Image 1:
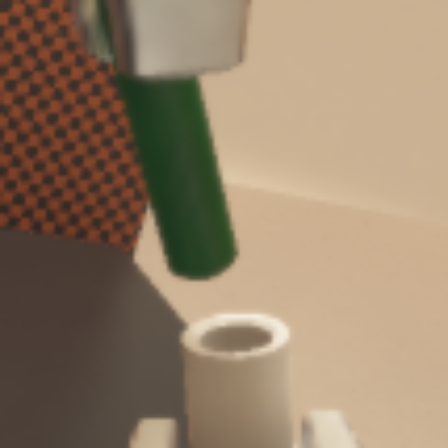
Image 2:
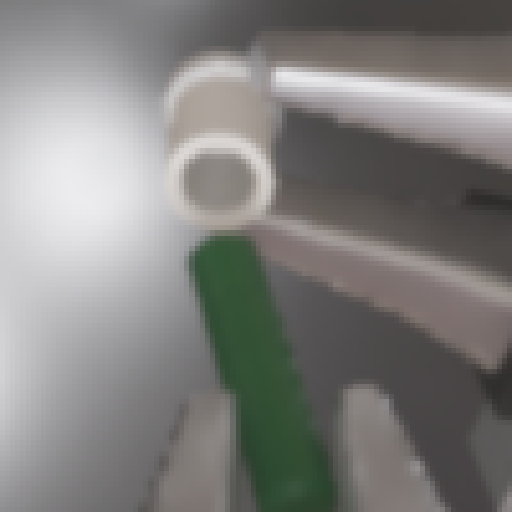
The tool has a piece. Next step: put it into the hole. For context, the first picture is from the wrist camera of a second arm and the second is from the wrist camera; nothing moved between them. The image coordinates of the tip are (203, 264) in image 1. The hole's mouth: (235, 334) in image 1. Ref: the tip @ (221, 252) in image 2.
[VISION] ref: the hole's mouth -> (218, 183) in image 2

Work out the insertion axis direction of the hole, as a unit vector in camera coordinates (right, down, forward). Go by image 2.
[-0.01, -0.53, 0.85]
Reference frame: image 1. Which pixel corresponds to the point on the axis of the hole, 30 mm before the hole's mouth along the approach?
(223, 109)
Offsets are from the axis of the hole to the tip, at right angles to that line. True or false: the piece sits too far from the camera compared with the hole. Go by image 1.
False
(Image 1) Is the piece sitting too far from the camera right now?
No
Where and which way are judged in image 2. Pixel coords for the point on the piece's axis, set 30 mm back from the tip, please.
(279, 438)
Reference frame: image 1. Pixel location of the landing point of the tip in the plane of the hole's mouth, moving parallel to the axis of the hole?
(208, 341)
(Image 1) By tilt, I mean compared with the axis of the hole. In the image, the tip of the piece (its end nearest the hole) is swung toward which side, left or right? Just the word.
right
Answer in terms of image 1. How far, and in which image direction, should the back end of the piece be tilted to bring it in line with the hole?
8° to the right
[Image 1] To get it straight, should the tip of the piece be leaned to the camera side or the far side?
Lean it 17° to the camera side.
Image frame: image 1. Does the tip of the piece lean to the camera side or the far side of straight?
It leans to the far side, by 17°.
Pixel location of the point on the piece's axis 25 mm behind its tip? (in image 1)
(161, 93)
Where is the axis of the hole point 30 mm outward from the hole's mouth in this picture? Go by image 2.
(214, 313)
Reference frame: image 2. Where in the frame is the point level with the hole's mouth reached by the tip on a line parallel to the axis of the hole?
(222, 209)
